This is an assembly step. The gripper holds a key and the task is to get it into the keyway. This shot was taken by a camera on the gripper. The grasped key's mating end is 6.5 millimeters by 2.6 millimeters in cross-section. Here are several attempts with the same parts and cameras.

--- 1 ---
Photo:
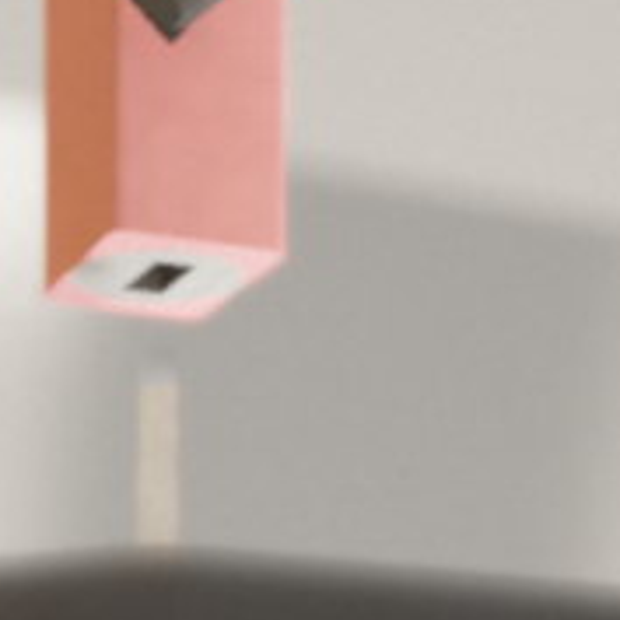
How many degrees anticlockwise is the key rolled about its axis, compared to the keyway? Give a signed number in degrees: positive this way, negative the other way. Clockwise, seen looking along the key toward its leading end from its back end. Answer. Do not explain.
21
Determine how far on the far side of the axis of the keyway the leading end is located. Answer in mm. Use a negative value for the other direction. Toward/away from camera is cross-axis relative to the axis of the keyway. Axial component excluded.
0.1
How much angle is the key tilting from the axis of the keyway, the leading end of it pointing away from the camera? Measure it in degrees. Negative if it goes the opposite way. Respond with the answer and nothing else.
0
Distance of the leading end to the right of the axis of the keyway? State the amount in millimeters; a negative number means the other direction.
0.0
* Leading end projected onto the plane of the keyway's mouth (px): [158, 278]

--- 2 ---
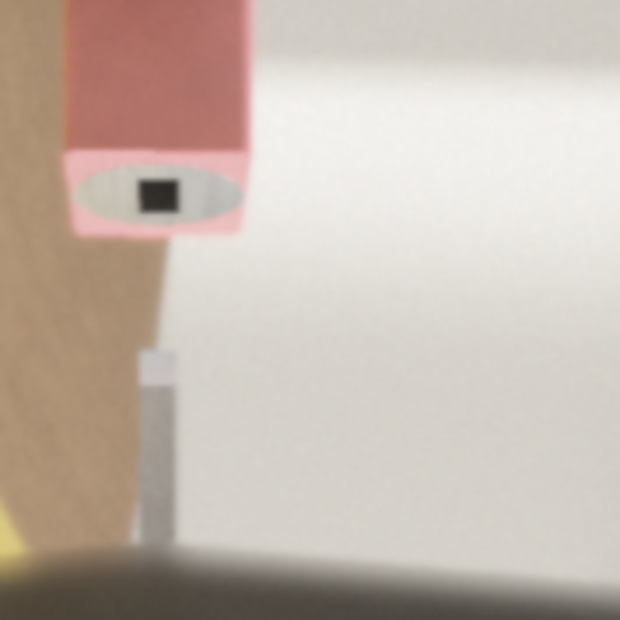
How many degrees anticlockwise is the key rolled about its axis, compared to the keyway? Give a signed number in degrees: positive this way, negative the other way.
0
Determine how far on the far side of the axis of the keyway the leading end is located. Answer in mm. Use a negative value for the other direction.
0.0
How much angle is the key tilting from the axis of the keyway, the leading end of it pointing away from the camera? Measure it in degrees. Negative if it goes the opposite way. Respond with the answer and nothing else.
0
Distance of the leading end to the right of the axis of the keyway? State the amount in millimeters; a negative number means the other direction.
0.0
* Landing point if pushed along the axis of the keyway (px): [158, 196]

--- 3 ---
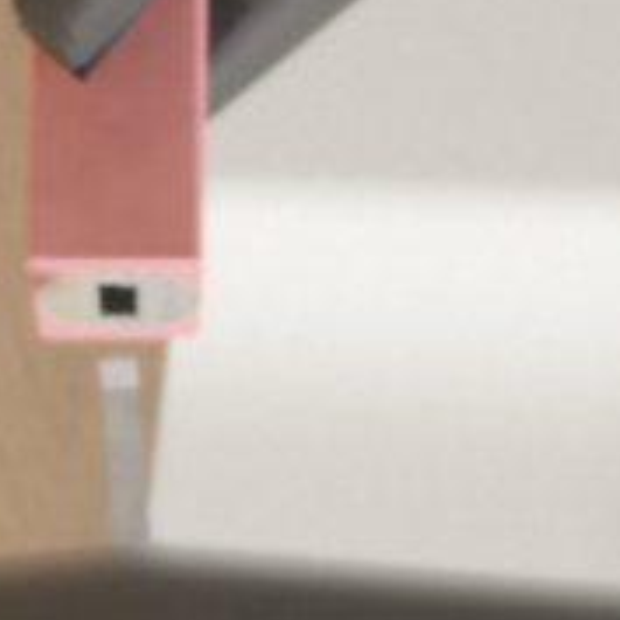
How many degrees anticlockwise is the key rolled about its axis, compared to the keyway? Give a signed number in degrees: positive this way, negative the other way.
0
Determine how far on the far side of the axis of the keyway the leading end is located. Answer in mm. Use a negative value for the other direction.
-3.2
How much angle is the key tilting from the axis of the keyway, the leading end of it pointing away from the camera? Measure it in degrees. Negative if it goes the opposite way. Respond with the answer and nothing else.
2
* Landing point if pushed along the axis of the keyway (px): [118, 285]

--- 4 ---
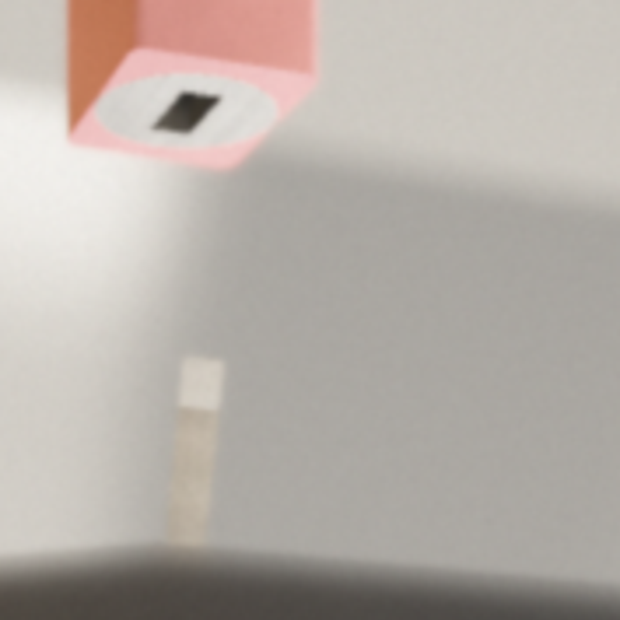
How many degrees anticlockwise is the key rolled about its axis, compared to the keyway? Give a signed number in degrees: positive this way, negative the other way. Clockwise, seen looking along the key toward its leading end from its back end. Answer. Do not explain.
18
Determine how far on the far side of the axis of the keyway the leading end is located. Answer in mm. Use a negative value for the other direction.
-2.8
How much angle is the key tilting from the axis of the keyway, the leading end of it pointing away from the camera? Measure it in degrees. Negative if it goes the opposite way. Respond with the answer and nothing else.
-17
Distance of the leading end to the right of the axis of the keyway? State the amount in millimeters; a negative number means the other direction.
1.2
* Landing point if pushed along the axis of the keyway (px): [204, 95]

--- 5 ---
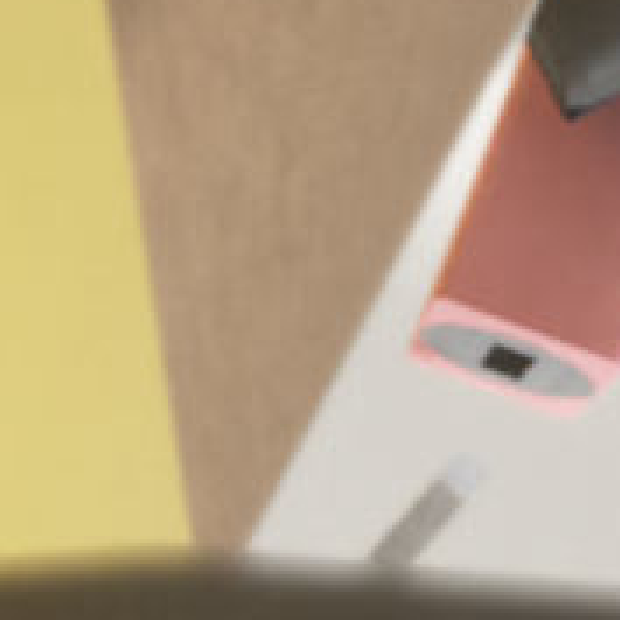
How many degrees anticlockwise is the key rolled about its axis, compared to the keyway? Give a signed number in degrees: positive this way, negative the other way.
-1
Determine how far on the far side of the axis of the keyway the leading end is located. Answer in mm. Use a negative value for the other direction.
4.7
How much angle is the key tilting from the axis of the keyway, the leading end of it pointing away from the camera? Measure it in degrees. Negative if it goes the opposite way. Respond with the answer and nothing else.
0
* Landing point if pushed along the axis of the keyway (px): [505, 380]

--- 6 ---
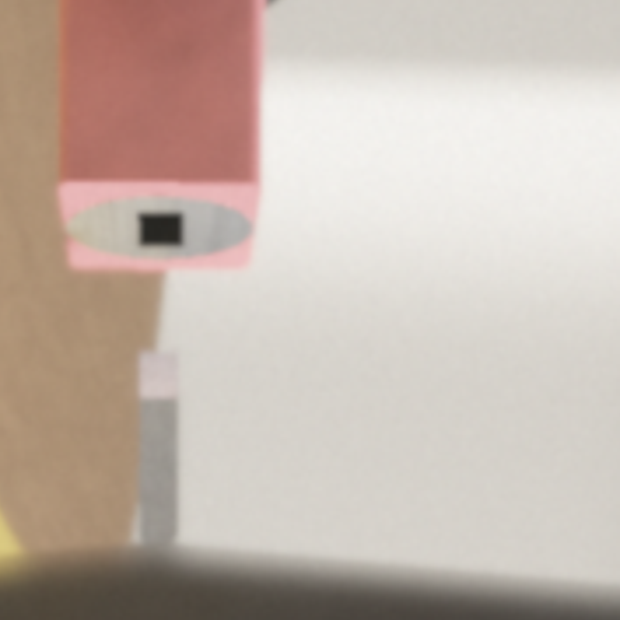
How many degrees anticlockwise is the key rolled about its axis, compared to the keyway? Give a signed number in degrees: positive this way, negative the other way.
0
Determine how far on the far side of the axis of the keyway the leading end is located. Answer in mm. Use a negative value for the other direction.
1.9
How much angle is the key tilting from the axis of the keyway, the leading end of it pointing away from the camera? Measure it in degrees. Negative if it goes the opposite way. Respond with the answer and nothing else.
-13
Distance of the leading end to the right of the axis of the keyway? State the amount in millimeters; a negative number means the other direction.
-0.1
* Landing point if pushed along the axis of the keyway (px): [159, 238]

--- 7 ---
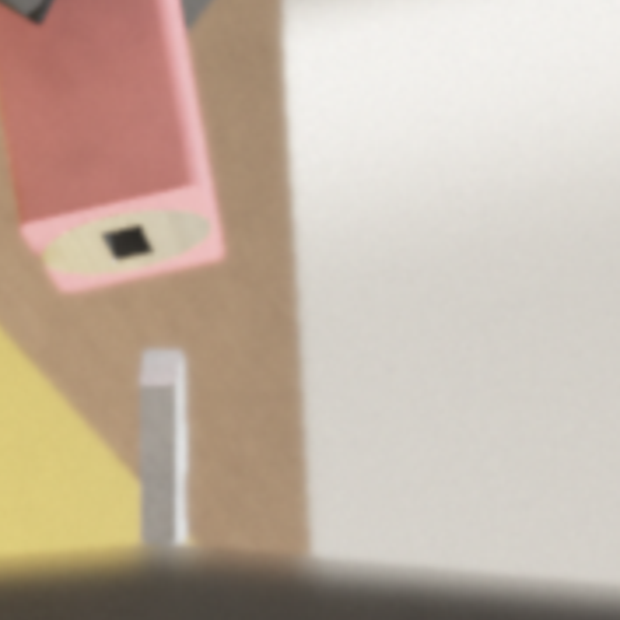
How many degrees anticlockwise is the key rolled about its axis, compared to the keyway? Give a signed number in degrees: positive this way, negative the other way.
-2
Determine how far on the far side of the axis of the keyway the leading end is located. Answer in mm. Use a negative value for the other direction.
-0.7
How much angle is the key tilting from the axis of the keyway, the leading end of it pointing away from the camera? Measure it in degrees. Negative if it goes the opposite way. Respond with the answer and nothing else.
1
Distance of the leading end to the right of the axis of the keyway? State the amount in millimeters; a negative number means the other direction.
1.1
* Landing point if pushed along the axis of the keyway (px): [142, 236]

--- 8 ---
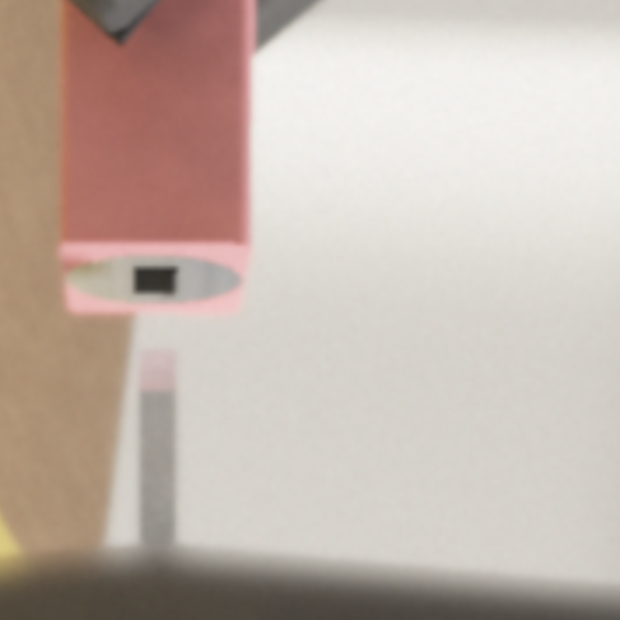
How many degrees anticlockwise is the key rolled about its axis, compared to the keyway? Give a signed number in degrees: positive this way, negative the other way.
1
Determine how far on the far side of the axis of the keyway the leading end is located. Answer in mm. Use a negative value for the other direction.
-2.8
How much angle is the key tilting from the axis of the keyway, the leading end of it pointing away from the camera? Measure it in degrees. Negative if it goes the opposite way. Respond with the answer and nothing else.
-8
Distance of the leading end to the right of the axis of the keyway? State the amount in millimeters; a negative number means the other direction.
0.2
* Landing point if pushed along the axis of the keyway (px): [157, 268]
